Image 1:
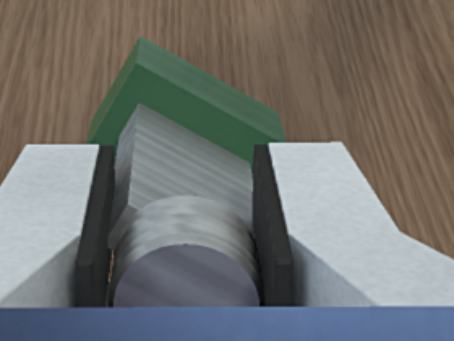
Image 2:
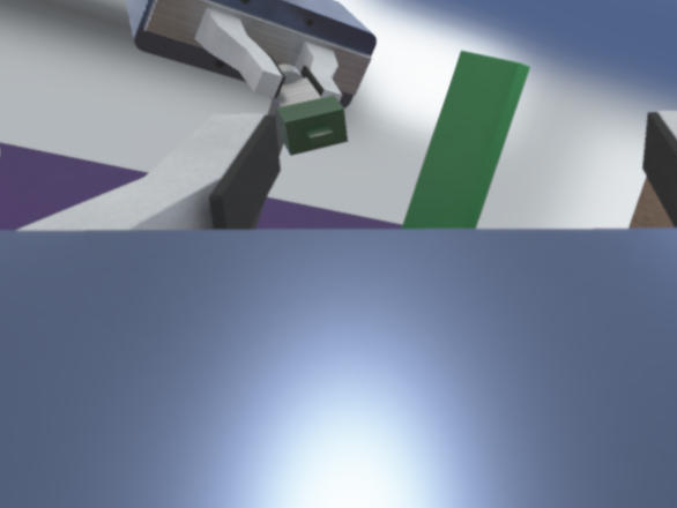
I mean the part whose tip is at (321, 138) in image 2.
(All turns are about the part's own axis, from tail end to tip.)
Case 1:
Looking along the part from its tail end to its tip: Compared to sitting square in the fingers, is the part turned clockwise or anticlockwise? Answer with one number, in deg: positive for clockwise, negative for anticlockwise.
+30.5
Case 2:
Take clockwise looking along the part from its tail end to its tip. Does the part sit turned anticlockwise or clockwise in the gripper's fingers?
clockwise
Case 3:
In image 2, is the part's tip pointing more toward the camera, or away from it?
toward
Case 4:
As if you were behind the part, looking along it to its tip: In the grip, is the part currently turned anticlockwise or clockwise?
clockwise
